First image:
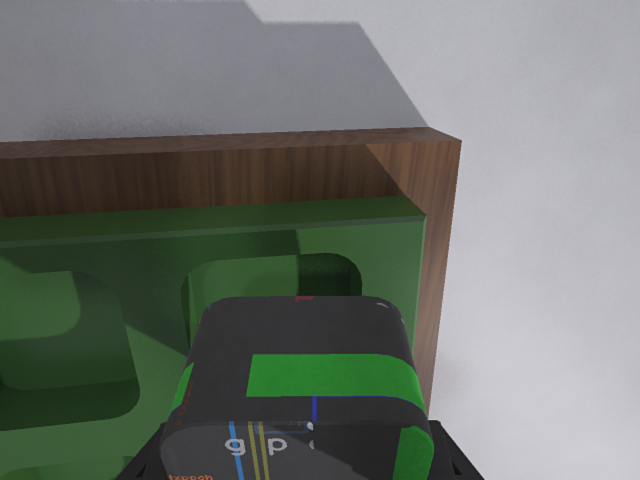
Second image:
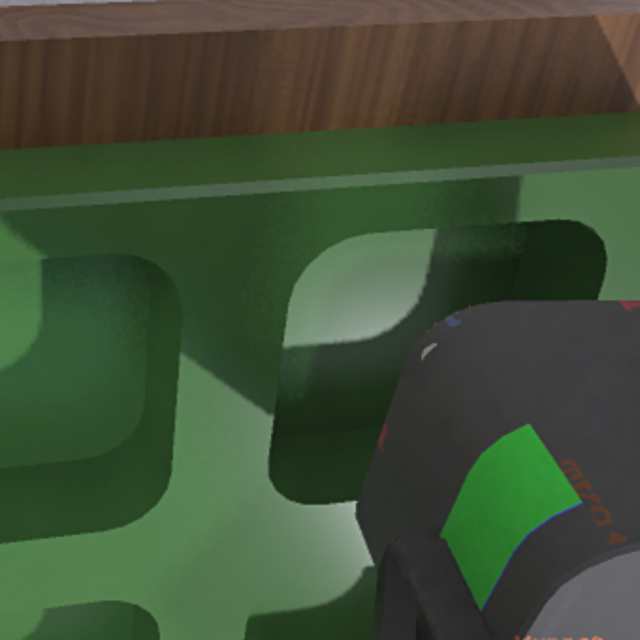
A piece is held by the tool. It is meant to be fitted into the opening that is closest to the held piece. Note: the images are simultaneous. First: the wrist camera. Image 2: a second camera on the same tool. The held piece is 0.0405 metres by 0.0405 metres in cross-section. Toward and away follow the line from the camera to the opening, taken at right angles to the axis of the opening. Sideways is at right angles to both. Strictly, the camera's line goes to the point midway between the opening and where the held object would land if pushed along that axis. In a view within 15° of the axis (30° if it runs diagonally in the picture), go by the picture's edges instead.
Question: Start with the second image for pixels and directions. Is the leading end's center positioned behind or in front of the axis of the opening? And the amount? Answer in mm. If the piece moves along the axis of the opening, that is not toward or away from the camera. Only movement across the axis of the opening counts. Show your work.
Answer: The second image: leading end at (554, 433), opening at (432, 371)
The first image: leading end at (303, 366), opening at (276, 334)
Let g be the gap along the axis, d the offset away from the second image's camera, and s the offset downward in the second image
s ≈ -4.9 mm
In the second image it looks 12.8 mm out along the axis: 0.75 g + 0.66 d + 0.02 s = 12.8
In the first image it looks 5.2 mm across the axis (right is positive): 0.71 d - 0.7 s = 5.2
Solving: g = 15.0 mm, d = 2.5 mm
Answer: behind, 2.5 mm

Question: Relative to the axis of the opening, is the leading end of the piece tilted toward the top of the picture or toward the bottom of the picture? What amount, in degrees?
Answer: up, 12°

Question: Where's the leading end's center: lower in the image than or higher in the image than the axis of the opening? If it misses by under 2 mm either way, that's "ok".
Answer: higher
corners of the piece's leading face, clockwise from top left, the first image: (194, 295), (407, 294), (388, 422), (221, 423)
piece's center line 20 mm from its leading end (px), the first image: (300, 456)
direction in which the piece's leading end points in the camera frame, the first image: [-0.01, -0.54, 0.84]
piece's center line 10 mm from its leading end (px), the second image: (607, 509)
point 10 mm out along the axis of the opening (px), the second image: (481, 421)
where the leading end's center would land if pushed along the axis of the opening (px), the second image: (471, 357)
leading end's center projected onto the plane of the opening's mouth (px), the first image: (297, 326)

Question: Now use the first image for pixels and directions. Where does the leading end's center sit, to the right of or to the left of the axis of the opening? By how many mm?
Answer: right, 5.3 mm

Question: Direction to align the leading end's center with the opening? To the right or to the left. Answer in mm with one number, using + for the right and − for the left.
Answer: -5.3
